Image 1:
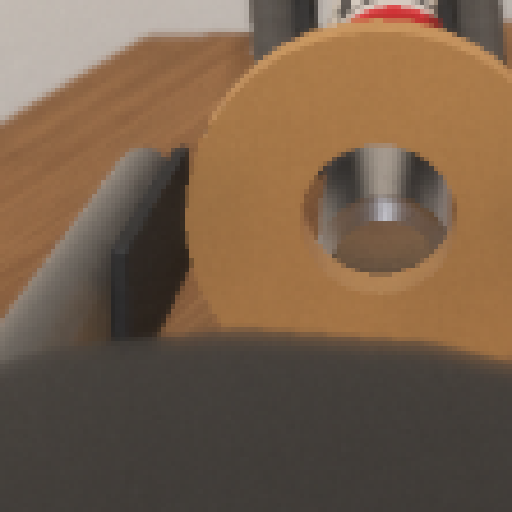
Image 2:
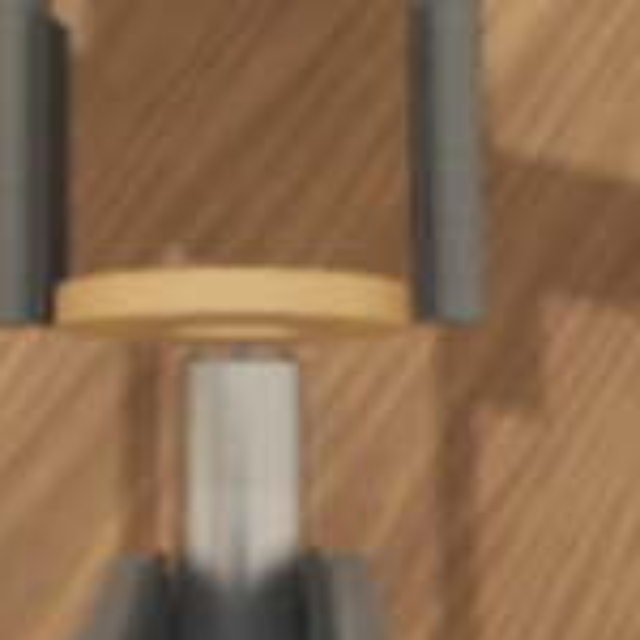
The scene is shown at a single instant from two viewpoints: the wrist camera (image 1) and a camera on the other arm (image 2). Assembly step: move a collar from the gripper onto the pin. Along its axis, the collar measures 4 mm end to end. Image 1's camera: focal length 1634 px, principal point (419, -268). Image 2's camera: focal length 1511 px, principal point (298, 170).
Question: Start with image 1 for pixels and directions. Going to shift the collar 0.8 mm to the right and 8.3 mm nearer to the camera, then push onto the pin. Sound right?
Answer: Not yet. That move goes the wrong way. Move the collar 0.8 mm to the right and 8.3 mm further from the camera. Then push it straight on.
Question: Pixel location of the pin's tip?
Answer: (384, 272)
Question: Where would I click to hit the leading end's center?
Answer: (380, 201)
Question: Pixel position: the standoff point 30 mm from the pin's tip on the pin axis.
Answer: (376, 428)
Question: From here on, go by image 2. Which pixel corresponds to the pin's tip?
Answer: (240, 349)
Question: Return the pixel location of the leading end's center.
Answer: (235, 332)
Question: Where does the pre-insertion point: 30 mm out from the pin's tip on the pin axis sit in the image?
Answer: (241, 97)
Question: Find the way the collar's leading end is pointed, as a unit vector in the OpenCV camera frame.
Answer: [0.00, 0.98, -0.19]
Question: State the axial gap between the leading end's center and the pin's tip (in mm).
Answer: 1.3
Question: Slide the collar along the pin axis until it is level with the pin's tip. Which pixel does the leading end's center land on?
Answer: (235, 344)
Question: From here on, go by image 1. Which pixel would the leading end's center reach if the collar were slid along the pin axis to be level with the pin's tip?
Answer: (380, 196)
